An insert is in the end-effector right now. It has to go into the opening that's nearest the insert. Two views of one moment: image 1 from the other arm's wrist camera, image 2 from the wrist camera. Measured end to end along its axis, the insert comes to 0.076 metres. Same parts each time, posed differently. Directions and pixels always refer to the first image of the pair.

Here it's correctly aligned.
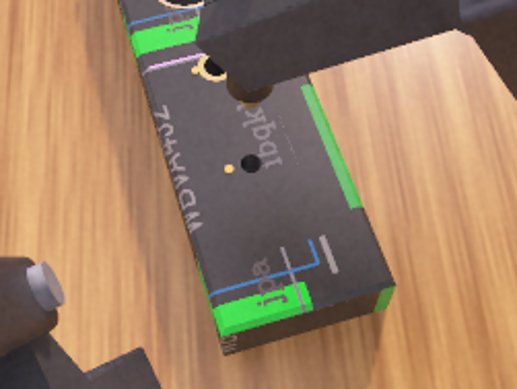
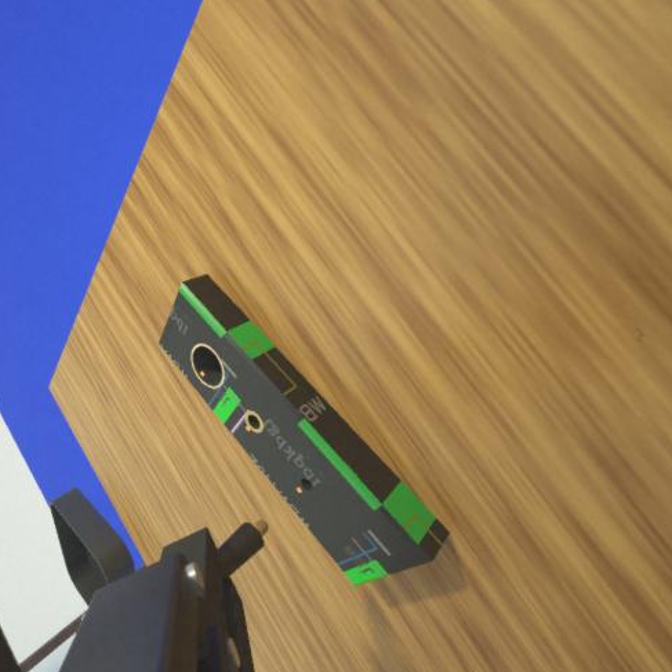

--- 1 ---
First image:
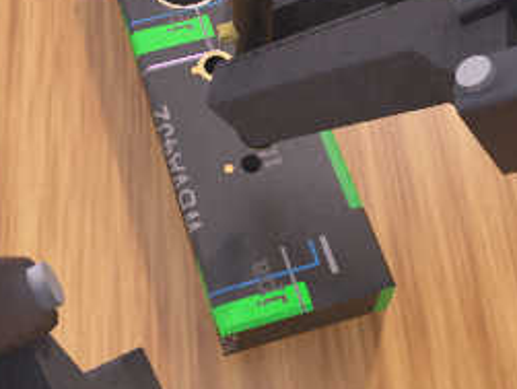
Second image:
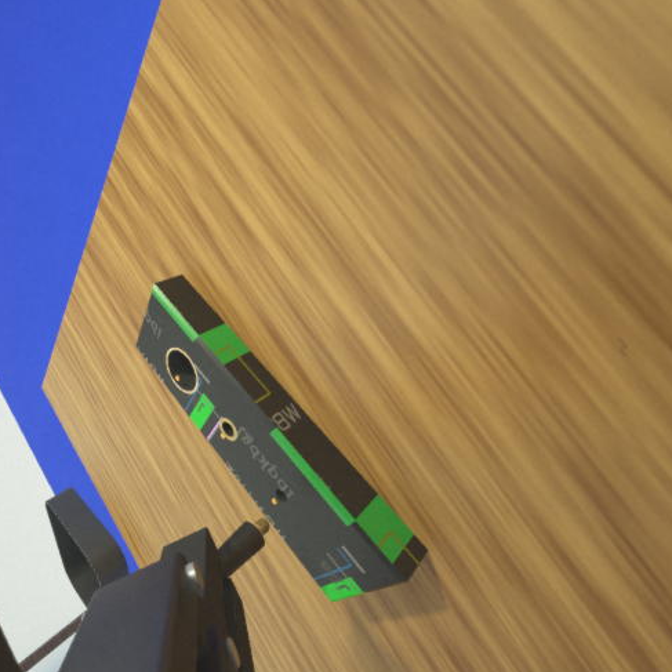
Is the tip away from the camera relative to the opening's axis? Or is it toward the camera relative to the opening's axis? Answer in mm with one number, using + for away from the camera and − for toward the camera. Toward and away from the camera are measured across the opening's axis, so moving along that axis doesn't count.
-2.5
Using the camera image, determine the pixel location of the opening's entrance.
[251, 163]
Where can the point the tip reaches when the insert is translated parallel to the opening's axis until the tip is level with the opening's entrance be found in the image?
[260, 172]
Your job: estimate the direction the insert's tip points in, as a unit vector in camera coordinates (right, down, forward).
[0.05, 0.41, 0.91]

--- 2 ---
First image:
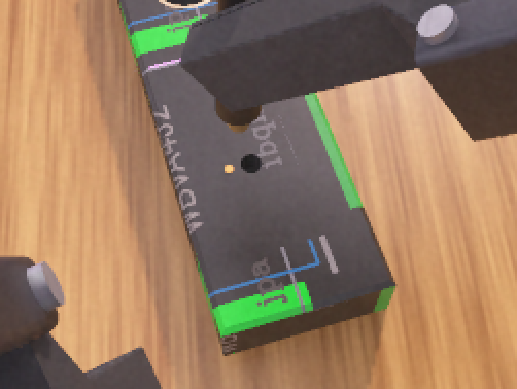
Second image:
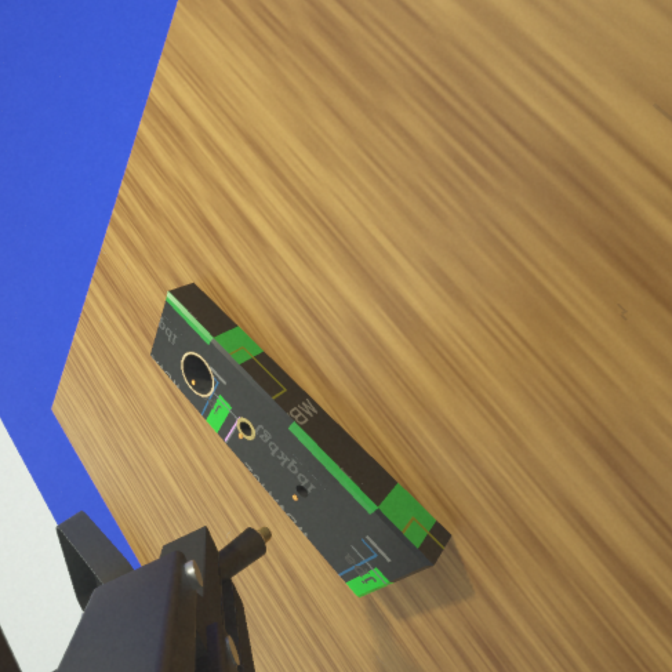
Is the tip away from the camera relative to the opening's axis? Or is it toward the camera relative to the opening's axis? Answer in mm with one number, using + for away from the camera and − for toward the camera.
-2.6
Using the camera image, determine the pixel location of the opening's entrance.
[251, 163]
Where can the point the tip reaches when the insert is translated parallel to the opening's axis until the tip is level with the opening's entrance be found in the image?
[240, 173]
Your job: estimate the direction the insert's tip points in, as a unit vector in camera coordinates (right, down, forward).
[0.00, 0.52, 0.86]

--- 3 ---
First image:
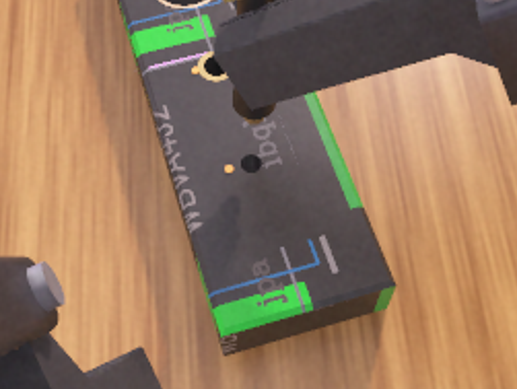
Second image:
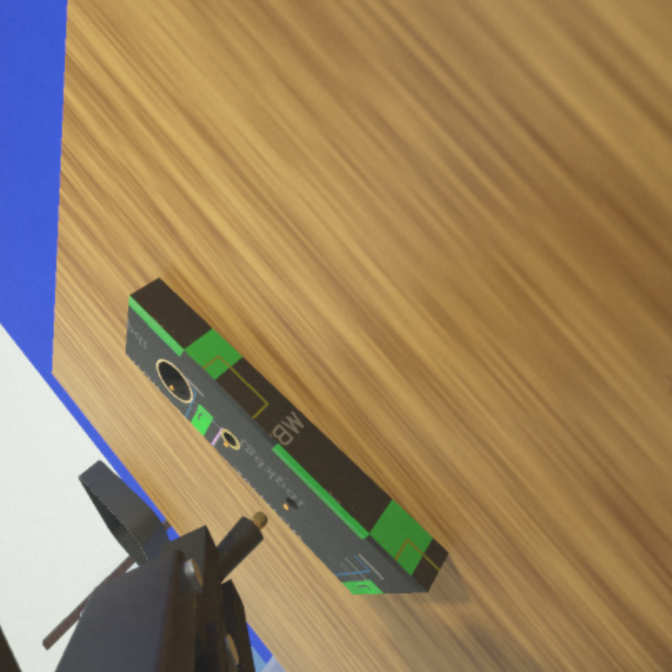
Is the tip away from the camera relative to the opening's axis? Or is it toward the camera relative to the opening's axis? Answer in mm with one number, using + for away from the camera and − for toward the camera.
4.9
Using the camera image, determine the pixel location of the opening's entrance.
[251, 163]
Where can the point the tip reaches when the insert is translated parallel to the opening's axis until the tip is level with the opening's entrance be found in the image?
[254, 145]
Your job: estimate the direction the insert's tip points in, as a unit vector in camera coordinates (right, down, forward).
[0.00, 0.46, 0.89]

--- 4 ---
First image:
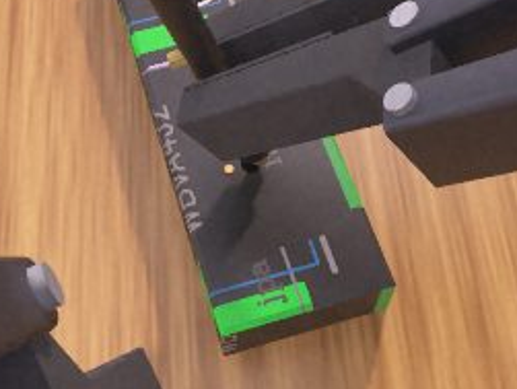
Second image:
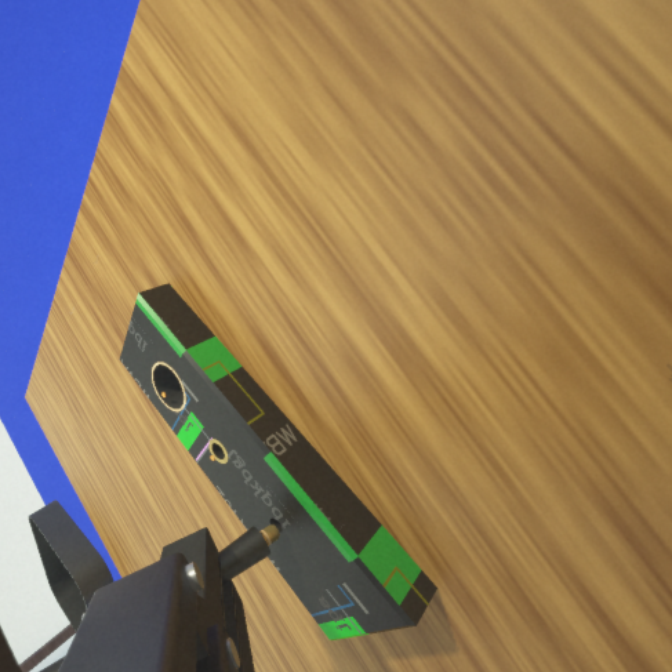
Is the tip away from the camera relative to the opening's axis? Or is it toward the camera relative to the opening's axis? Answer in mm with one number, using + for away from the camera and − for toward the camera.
-0.2
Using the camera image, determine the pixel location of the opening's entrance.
[251, 163]
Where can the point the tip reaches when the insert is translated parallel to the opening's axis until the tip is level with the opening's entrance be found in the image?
[261, 164]
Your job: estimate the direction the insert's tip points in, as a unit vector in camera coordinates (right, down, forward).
[0.32, 0.44, 0.84]
